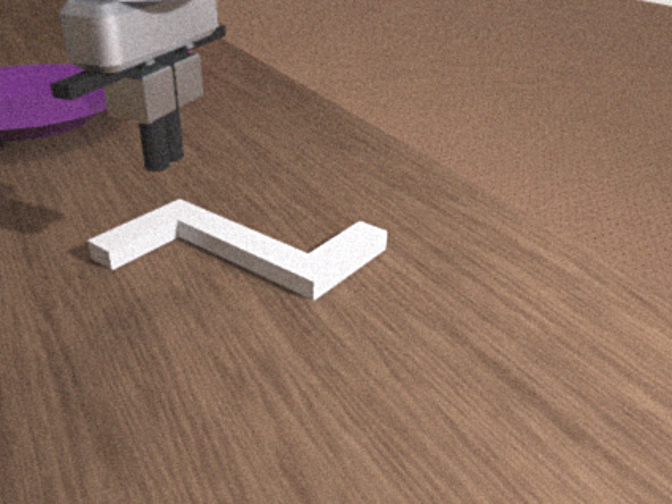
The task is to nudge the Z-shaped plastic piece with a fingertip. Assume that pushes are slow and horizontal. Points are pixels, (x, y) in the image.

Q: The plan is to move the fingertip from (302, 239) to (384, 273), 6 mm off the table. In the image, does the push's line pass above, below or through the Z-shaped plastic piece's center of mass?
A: Above it

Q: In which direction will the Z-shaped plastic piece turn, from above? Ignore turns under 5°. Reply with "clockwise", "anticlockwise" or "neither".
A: clockwise
